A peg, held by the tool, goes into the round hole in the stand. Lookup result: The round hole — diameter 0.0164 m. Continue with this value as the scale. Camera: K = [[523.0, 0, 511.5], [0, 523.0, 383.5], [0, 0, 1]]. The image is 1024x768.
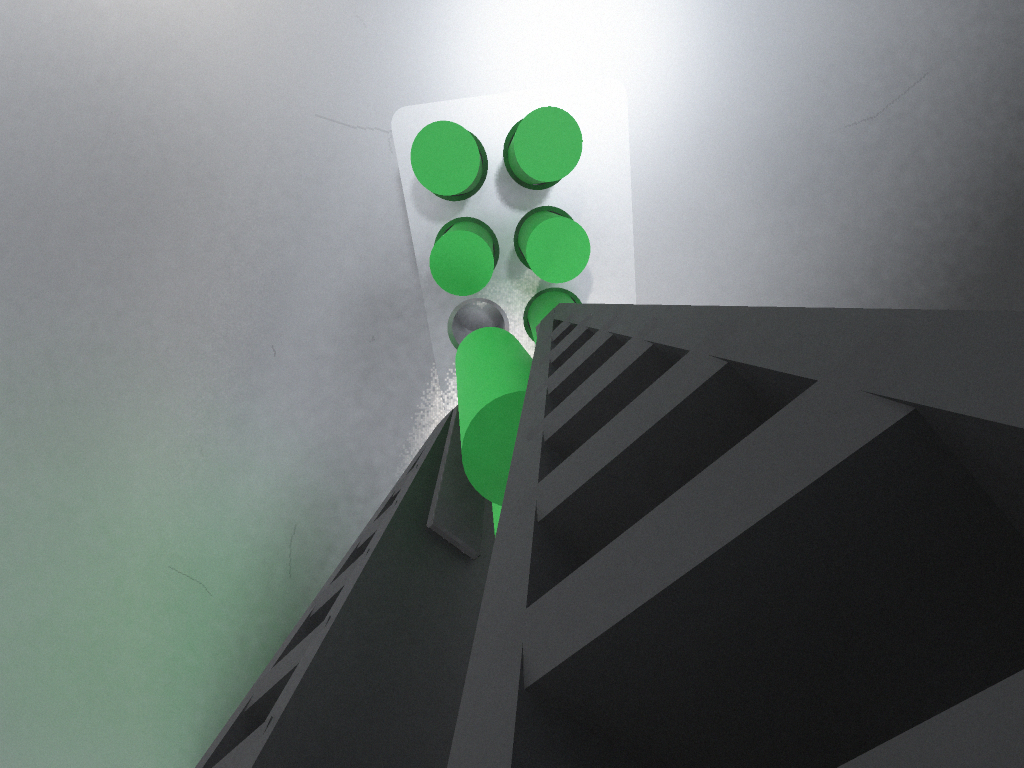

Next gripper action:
Tilt the peg's back end 5° left and 6° toward the bottom of the picture, pivoting on its tip. Move the peg 4 mm left and 4 mm toward the bottom of the picture. Then guide it straight in.

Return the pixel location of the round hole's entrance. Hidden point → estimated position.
(478, 328)

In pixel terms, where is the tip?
(490, 361)

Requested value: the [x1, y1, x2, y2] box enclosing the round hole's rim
[451, 302, 505, 354]

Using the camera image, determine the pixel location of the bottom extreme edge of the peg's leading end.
(491, 394)

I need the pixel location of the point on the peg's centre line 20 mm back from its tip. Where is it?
(498, 383)

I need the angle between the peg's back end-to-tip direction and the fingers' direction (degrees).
11

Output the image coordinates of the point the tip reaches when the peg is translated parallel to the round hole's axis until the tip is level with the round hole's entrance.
(490, 315)
